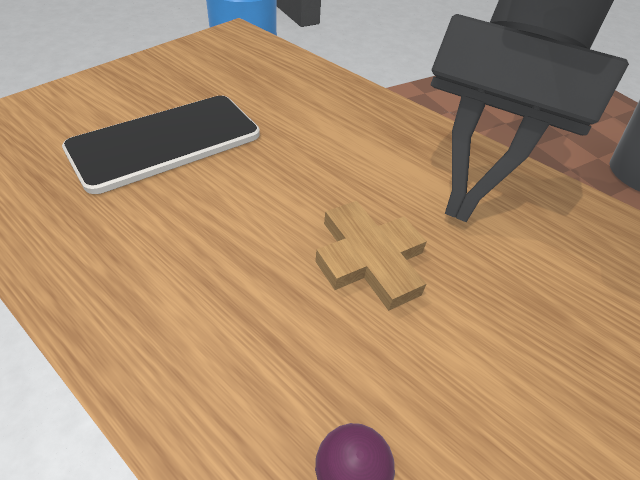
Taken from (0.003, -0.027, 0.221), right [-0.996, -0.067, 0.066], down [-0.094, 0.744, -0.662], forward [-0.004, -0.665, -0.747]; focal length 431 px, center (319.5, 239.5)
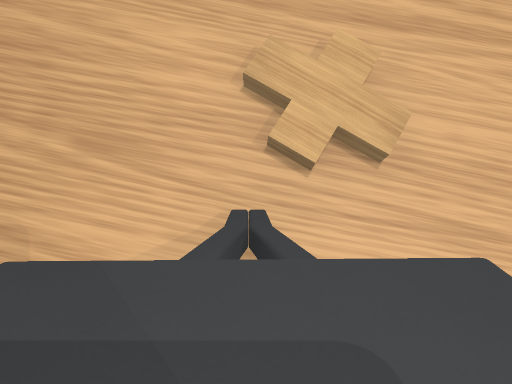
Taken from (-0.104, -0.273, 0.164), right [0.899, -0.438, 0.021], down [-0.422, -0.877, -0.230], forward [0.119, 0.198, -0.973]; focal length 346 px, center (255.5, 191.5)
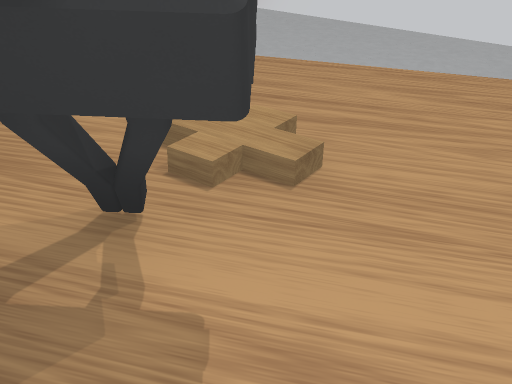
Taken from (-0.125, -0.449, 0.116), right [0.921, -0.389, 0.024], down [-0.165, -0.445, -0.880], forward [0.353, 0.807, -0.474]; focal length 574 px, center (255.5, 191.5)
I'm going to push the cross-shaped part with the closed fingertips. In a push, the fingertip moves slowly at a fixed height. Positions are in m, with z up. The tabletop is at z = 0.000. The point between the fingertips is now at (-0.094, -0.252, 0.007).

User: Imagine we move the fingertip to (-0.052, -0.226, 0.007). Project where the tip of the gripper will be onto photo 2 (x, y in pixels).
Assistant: (302, 135)

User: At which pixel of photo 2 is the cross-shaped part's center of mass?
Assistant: (324, 98)

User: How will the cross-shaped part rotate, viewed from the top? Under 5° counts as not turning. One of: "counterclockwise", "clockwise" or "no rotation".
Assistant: no rotation

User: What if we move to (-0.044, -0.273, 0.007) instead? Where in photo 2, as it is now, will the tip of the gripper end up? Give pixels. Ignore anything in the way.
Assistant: (365, 215)

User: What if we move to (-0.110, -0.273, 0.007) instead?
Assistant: (235, 279)
